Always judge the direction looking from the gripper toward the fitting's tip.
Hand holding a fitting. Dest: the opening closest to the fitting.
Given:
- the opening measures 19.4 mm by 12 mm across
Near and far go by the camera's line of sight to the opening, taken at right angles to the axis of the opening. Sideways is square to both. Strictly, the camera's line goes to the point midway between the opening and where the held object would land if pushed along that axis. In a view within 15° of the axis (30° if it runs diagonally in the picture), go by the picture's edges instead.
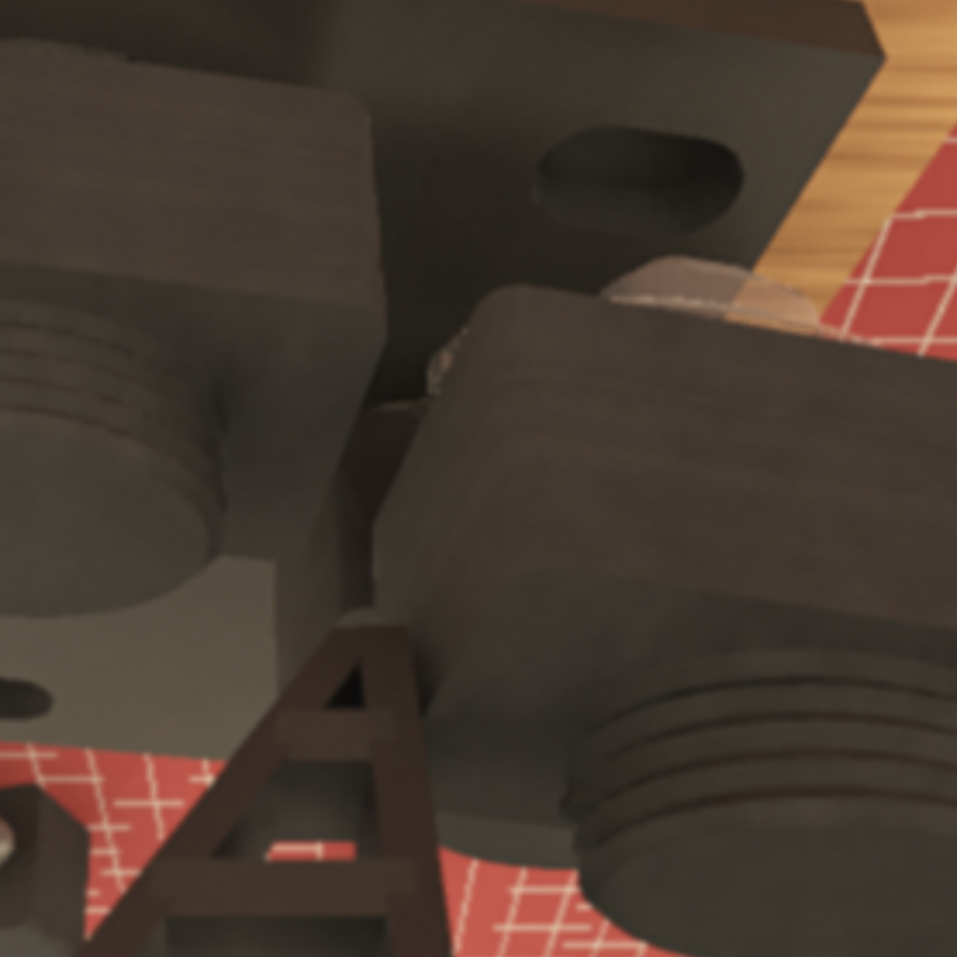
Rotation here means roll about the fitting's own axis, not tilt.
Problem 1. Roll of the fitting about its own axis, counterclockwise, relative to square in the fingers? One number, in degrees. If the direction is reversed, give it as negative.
-10
